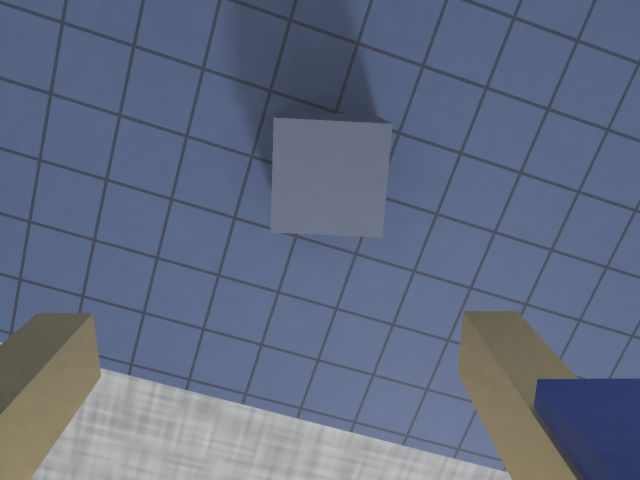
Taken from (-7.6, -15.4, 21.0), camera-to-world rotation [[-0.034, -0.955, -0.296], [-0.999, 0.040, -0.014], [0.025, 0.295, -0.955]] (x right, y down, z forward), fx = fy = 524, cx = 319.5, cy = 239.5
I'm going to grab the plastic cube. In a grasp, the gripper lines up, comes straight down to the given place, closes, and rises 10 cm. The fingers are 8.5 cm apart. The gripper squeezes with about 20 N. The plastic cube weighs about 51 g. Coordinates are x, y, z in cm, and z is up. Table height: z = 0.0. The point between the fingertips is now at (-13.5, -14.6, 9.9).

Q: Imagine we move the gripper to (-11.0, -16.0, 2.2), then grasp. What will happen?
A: It's held firmly, and lifts cleanly.

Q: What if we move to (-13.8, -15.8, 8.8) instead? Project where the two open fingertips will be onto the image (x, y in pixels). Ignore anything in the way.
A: (166, 330) and (497, 328)

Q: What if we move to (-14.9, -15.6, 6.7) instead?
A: (181, 330) and (462, 329)

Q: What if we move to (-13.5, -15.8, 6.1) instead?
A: (188, 281) and (466, 280)

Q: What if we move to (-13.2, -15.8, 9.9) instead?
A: (149, 329) and (512, 327)
